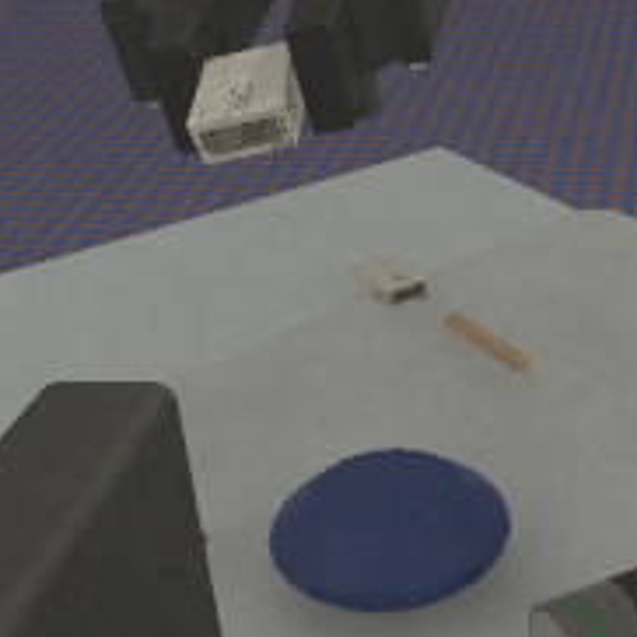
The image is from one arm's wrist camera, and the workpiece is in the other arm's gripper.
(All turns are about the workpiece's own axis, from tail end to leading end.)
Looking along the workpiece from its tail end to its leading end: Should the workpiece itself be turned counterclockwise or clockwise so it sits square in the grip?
Counterclockwise
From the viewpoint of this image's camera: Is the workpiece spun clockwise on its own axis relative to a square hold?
No
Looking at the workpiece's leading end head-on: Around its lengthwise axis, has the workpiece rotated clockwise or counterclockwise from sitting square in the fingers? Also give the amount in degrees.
Counterclockwise, 5 degrees
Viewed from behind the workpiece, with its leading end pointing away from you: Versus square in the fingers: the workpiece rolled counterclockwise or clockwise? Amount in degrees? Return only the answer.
Clockwise, 5 degrees
